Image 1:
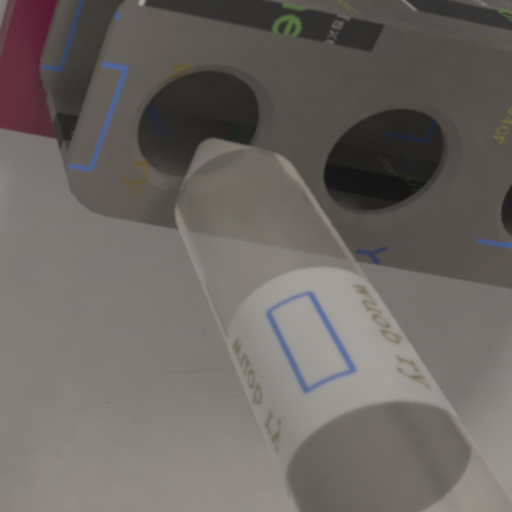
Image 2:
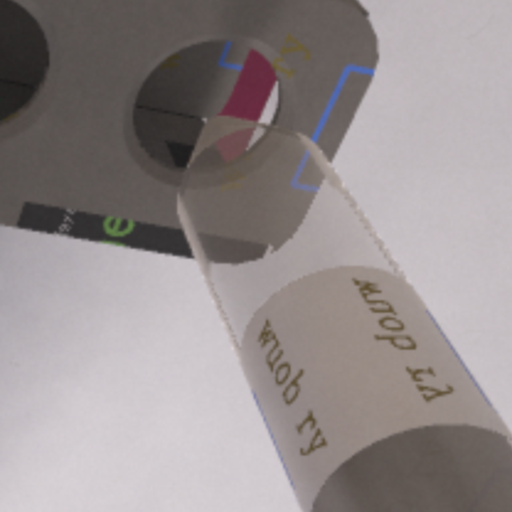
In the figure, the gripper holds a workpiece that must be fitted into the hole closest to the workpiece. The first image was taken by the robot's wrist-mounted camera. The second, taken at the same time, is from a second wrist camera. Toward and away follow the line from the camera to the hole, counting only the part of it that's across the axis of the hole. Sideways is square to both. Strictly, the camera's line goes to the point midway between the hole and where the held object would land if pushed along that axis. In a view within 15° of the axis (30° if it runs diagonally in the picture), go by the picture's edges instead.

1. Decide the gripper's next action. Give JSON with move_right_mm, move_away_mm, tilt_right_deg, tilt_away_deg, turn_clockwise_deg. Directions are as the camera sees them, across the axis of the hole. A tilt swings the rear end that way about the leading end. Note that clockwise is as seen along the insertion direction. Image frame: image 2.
{"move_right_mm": -0.1, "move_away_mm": 0.6, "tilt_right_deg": 0, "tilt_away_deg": 0, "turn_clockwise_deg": 0}
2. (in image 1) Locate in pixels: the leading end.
(210, 151)
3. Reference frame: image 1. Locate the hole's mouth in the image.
(201, 132)
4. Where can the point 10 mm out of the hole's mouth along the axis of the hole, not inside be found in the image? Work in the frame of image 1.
(214, 156)
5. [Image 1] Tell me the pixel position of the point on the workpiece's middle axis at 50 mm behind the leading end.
(293, 308)
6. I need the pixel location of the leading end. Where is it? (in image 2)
(219, 130)
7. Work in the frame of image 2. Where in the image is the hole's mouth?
(209, 114)
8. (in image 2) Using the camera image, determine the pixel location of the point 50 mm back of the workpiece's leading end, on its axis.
(318, 316)
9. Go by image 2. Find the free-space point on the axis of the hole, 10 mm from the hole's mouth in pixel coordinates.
(224, 142)
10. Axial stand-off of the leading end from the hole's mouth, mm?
7 mm
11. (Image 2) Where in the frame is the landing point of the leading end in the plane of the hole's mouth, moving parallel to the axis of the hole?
(208, 111)
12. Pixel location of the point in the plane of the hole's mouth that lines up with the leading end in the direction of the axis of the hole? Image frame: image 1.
(201, 134)
